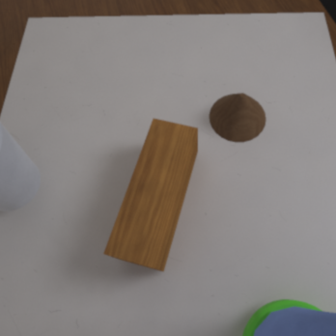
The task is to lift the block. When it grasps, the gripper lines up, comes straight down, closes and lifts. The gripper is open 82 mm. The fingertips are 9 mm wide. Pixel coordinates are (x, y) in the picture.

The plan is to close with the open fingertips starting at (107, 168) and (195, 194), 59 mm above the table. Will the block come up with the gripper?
No.
